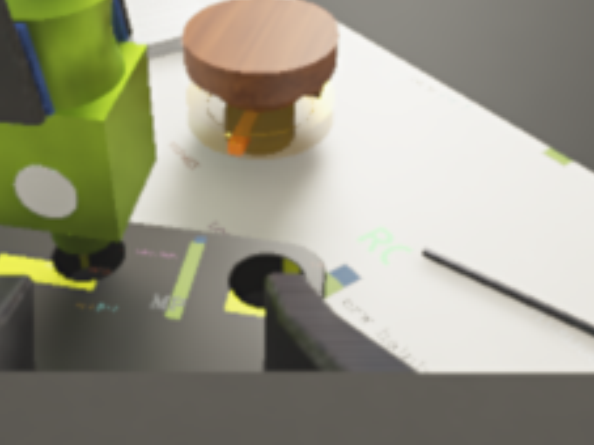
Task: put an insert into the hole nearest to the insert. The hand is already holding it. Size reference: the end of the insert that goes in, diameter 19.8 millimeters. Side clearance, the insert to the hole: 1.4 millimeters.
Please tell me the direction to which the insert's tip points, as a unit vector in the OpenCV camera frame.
[0.04, 0.80, 0.60]

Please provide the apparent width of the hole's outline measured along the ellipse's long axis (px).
74 px

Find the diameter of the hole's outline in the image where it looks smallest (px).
51 px

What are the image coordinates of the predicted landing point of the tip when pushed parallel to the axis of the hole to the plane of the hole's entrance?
x=89, y=258

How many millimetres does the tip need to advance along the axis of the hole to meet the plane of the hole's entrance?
10.9 mm

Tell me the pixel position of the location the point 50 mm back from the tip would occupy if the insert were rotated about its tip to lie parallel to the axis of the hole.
x=61, y=91

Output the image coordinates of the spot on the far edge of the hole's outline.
x=84, y=230

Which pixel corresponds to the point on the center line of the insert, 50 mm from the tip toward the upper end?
x=60, y=91

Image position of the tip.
x=84, y=232

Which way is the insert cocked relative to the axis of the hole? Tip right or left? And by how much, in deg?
right, 0.1 degrees

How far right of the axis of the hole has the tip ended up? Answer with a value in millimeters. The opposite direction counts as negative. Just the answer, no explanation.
0.2

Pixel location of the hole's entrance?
x=88, y=254

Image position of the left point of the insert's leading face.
x=53, y=237

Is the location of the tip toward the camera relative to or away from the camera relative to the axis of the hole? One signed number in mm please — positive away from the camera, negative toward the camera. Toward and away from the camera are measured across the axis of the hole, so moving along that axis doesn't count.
-1.6

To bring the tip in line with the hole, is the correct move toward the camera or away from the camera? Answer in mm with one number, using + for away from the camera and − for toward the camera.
1.6

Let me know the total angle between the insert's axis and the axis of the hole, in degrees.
0.1 degrees
